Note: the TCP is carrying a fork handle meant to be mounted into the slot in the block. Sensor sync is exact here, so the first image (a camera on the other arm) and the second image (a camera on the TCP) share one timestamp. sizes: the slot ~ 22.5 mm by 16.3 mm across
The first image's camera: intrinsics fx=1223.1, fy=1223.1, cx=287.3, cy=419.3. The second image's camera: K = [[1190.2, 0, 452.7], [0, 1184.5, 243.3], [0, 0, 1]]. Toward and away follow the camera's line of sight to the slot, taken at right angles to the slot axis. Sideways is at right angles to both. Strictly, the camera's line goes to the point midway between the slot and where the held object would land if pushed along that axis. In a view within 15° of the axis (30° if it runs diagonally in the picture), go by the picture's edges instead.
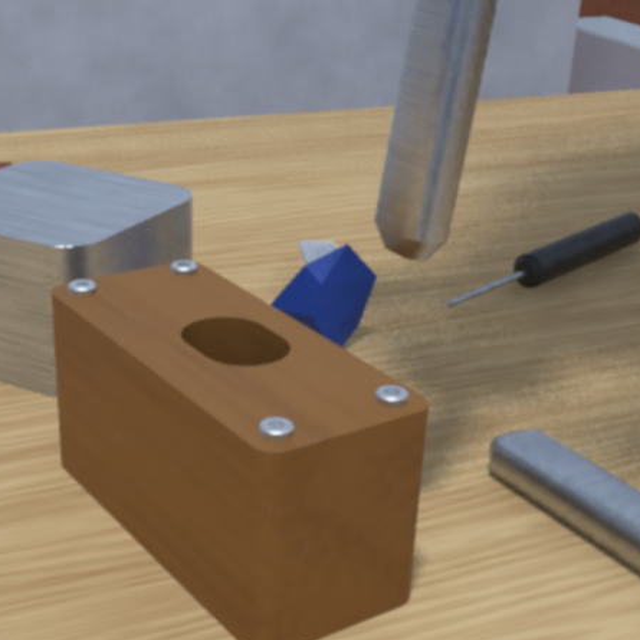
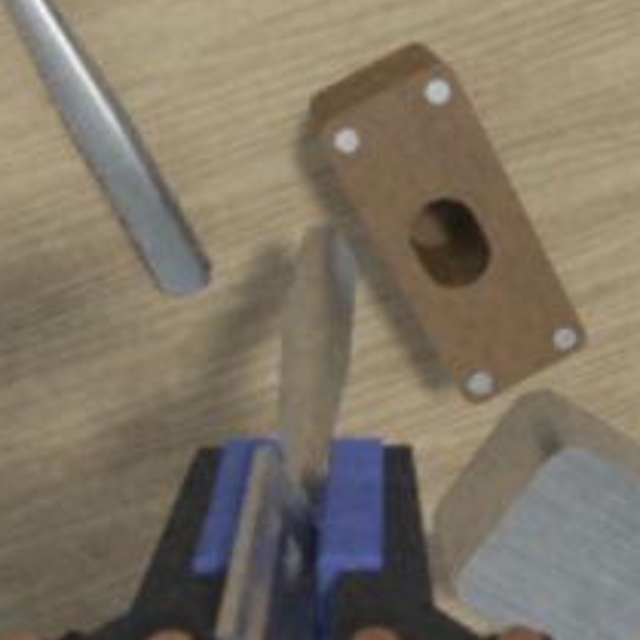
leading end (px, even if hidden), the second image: (330, 250)
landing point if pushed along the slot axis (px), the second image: (324, 226)
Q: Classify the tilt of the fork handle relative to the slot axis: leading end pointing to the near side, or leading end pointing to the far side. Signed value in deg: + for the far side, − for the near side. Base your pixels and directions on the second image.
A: 0
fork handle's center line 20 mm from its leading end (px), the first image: (429, 136)
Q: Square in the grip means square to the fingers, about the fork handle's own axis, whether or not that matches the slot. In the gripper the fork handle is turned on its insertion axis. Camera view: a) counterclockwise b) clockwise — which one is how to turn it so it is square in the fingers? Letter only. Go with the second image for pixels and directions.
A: b
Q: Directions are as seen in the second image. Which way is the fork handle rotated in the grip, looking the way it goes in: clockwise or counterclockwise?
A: counterclockwise
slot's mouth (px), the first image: (235, 340)
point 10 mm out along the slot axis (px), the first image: (236, 288)
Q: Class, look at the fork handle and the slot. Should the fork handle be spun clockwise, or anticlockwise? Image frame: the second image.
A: anticlockwise
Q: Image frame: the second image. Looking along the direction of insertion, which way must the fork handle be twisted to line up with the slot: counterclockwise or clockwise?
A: counterclockwise
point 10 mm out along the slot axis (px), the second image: (457, 256)
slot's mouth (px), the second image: (450, 243)
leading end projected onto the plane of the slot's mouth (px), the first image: (397, 349)
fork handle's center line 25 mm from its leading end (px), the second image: (324, 295)
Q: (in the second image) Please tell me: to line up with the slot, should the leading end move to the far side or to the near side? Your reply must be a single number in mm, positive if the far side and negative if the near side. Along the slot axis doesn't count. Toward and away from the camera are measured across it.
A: 15.4
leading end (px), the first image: (406, 252)
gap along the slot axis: 18.2 mm
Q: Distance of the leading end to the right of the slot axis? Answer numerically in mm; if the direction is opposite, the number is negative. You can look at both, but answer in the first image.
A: 29.1
